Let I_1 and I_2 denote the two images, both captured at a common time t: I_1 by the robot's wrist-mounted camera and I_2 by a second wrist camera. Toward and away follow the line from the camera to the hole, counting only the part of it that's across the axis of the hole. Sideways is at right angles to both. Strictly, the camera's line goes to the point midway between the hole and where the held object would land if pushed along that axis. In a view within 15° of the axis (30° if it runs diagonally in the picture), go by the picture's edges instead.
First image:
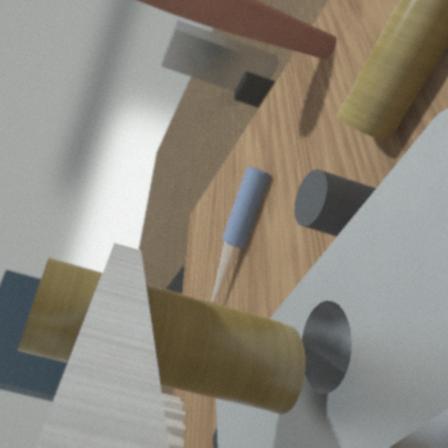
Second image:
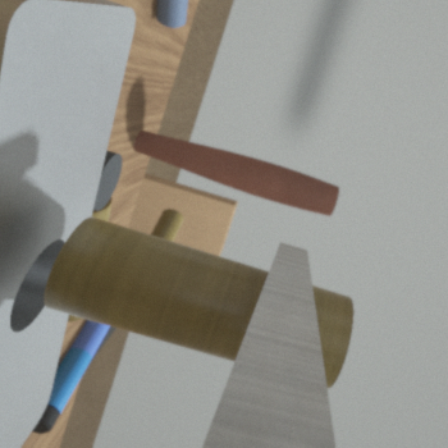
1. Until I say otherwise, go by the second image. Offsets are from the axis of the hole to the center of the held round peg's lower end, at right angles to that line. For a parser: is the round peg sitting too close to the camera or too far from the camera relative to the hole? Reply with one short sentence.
It is too close to the camera.

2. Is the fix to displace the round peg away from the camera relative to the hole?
Yes

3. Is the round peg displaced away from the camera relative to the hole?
No

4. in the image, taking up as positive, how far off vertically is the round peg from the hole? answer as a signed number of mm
+6.3 mm

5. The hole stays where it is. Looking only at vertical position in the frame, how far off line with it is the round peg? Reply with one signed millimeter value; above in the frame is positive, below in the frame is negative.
+6.3 mm

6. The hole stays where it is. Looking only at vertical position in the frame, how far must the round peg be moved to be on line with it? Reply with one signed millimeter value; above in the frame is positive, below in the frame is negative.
-6.3 mm
